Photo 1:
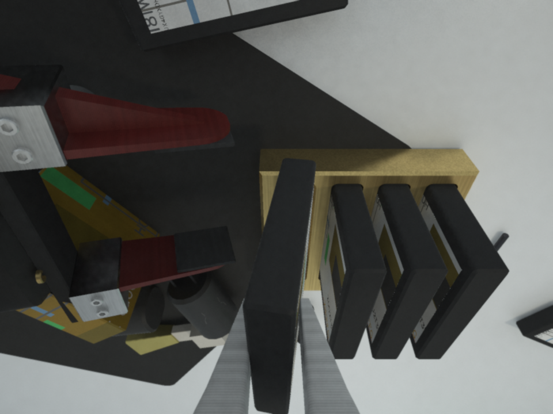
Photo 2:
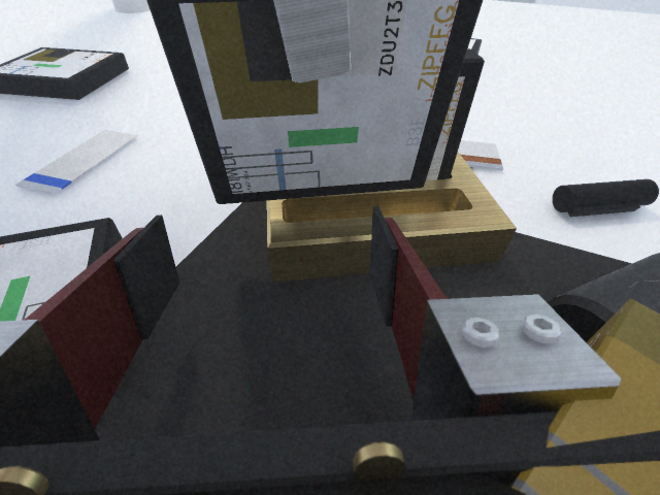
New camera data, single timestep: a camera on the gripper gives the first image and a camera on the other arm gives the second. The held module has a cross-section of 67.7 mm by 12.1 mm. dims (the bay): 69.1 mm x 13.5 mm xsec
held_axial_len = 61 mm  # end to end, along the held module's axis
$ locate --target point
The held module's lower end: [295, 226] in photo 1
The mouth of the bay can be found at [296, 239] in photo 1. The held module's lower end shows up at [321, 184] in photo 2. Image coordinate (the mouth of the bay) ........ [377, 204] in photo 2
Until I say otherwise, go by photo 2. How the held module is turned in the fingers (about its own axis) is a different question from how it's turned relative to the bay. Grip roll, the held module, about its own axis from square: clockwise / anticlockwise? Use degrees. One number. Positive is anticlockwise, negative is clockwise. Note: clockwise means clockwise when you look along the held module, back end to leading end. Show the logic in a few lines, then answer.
Across its leading end, its midline runs from [220, 192] to [417, 177]
Square in the fingers, that would run from [220, 193] to [417, 177]
So it's rolled about 0°
So: 0

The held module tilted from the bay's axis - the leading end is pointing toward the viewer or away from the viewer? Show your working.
Leading end at [321, 184]
30 mm back along its center line: [321, 101]
If it were straight, that would be at [321, 92]
The difference has a component of 7.5 px toward the viewer
At about 1.52 px/mm, that's 7.5 / 1.52 = 4.9 mm
Its back end leans asin(4.9 / 30) = 9° that way, so its leading end points away from the viewer
So: away

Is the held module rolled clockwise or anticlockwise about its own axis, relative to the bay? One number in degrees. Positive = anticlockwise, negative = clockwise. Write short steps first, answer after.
Across its leading end, its midline runs from [220, 192] to [417, 177]
Matched to the bay, that would run from [220, 192] to [417, 177]
So it's rolled about 0°
So: 0

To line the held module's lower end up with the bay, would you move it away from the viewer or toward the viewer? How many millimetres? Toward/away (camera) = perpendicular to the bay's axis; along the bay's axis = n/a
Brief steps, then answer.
Photo 2: leading end at [321, 184], bay at [377, 204]
Photo 1: leading end at [295, 226], bay at [296, 239]
Let g be the gap along the axis, d the offset away from photo 2's camera, and s the offset to the right in photo 2
s ≈ -20.0 mm
In photo 2 it looks 4.1 mm out along the axis: 0.8 g + 0.6 d + 0.06 s = 4.1
In photo 1 it looks -0.2 mm across the axis (right is positive): 0.95 d - 0.3 s = -0.2
Solving: g = 11.5 mm, d = -6.5 mm
So: away, 6.5 mm

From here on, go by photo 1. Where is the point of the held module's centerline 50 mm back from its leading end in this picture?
[276, 339]

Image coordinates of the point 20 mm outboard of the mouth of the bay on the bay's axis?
[299, 273]

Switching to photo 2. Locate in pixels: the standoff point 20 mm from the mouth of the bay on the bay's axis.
[384, 155]

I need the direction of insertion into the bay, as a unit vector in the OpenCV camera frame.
[-0.02, 0.71, 0.70]

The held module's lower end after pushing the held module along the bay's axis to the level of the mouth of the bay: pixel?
[321, 211]

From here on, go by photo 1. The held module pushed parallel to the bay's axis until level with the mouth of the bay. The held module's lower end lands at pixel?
[294, 207]

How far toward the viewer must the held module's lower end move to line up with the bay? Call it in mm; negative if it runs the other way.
-21.0

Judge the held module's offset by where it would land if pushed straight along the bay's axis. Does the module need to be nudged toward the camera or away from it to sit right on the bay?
Away from it
